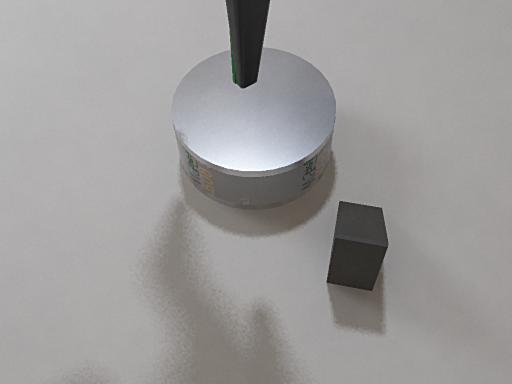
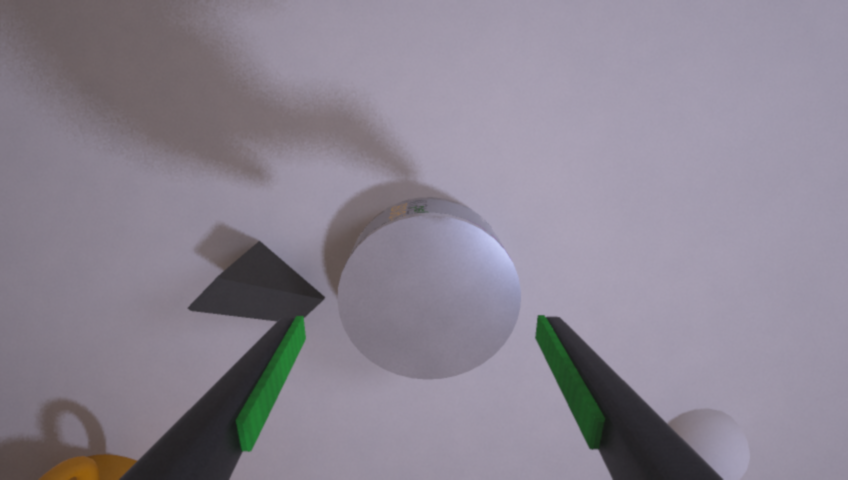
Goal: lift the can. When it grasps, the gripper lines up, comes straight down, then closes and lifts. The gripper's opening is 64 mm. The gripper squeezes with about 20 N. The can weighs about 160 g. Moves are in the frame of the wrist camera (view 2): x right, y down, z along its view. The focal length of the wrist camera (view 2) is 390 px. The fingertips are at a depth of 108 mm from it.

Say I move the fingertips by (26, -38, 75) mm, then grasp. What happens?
A finger hits the can on the way in.

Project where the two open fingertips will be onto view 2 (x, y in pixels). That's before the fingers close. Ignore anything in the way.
(408, 209) and (544, 209)

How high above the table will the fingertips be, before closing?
18 mm

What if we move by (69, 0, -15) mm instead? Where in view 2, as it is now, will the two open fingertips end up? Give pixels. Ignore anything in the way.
(575, 341) and (841, 339)
